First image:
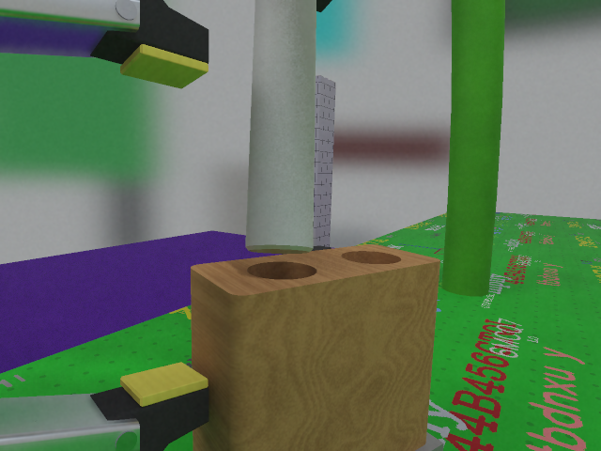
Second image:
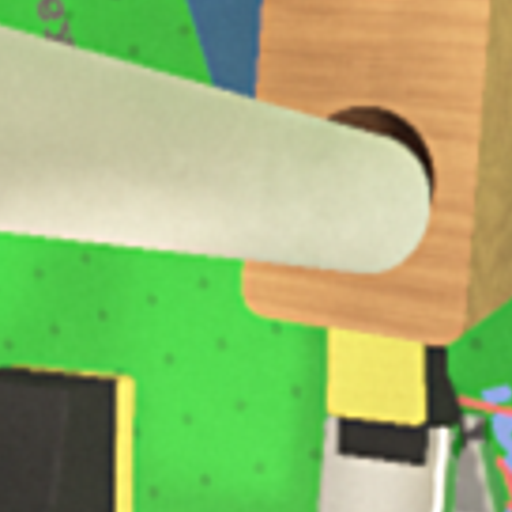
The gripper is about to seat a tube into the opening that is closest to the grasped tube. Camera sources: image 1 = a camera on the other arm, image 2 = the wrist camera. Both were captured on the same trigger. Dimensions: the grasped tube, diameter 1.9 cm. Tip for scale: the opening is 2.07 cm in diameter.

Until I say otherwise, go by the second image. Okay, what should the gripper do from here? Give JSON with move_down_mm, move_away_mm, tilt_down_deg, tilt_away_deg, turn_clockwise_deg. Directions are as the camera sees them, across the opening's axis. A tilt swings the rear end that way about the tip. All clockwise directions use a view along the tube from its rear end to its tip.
{"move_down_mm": -4.0, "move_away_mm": 2.1, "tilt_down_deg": 13, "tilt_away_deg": -10, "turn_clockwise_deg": 0}
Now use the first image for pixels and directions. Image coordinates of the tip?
[279, 251]
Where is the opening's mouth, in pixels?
[282, 269]
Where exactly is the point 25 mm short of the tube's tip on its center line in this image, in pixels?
[281, 165]
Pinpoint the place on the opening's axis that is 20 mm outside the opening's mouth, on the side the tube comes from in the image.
[283, 202]
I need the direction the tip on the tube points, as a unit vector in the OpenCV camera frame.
[-0.02, 0.99, -0.14]
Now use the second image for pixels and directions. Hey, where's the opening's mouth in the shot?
[364, 177]
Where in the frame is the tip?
[371, 204]
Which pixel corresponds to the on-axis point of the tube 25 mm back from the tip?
[271, 184]
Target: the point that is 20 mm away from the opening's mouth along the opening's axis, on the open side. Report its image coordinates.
[318, 186]
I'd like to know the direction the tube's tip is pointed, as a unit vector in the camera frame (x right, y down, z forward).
[0.61, 0.17, 0.77]
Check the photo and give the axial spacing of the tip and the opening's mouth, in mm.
6.4
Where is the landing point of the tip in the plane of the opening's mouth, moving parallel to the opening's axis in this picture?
[385, 201]
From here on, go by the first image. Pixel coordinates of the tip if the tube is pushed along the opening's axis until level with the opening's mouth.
[278, 273]
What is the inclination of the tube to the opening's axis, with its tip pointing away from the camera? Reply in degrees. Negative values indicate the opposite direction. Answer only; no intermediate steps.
-16.1
